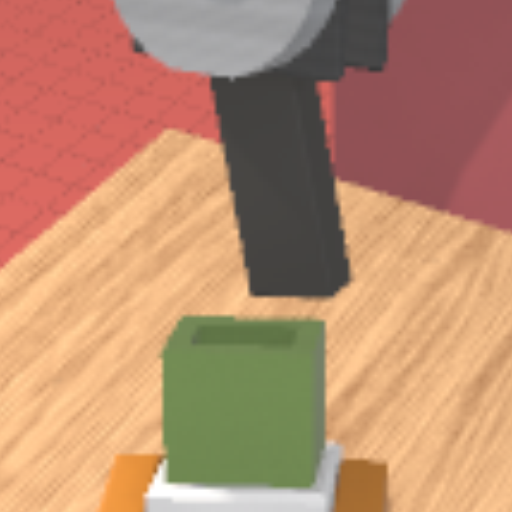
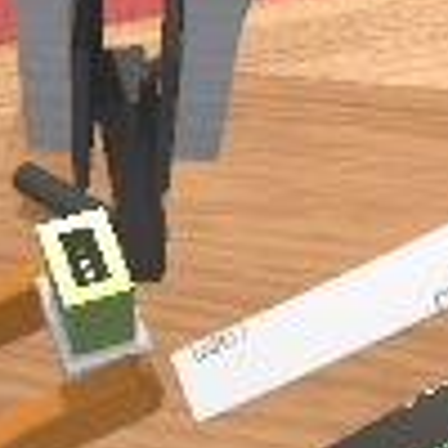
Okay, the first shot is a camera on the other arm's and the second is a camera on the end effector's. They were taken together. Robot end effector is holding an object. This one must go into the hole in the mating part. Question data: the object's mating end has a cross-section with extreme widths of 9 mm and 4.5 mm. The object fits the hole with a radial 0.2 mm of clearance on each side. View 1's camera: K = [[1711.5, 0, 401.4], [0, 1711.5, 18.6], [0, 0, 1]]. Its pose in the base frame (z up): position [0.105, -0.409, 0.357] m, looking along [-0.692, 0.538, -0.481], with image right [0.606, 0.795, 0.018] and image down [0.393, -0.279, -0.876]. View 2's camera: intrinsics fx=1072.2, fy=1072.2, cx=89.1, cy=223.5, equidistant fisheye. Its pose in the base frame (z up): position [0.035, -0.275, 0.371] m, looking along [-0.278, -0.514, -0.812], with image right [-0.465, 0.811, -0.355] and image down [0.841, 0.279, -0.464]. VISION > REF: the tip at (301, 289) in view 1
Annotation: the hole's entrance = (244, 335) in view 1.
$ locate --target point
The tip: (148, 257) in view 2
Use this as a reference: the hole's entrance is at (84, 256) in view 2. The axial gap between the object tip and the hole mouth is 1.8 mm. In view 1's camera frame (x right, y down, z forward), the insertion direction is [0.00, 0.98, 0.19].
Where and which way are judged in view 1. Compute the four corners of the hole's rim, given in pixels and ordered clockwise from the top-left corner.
(199, 324), (299, 326), (292, 346), (188, 343)
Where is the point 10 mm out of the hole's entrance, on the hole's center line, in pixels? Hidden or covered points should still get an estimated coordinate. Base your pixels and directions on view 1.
(243, 229)
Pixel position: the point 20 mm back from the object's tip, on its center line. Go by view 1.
(264, 86)
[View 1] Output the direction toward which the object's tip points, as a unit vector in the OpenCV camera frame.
[0.16, 0.97, 0.20]
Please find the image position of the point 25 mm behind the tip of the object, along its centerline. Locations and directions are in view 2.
(122, 100)
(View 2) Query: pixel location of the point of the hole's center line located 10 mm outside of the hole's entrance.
(77, 207)
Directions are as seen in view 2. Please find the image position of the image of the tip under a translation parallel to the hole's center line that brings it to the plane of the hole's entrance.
(148, 265)
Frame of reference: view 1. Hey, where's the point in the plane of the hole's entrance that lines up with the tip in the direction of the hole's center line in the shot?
(301, 307)
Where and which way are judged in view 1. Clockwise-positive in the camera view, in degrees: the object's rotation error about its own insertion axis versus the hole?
22°
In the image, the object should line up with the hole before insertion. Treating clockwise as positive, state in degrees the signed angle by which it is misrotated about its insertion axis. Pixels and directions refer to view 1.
+22°
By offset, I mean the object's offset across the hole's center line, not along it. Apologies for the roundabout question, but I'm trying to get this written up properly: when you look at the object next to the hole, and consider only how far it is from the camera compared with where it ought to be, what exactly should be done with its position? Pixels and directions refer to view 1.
Move it closer to the camera
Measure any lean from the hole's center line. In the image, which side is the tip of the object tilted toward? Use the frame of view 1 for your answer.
Right
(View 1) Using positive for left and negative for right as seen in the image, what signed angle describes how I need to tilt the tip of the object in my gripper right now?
9°
